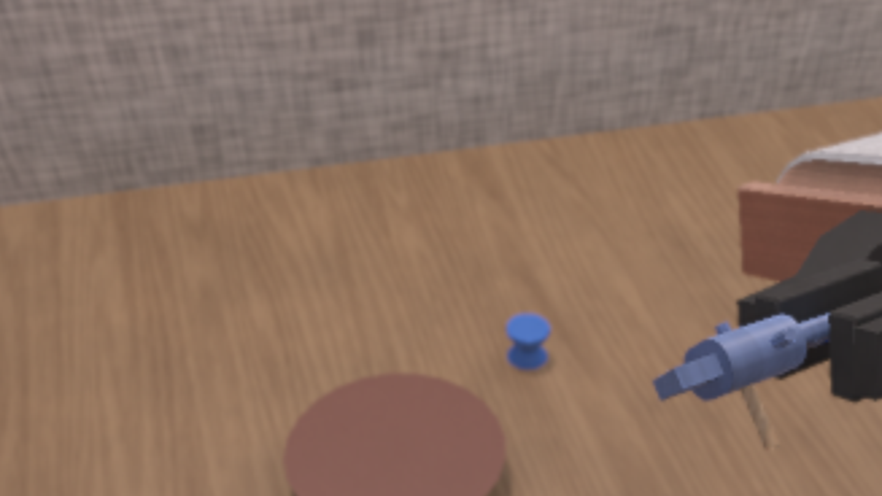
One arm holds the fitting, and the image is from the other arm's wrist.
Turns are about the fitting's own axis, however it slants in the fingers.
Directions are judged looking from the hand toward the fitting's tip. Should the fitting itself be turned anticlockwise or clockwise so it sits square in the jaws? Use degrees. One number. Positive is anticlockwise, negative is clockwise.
31
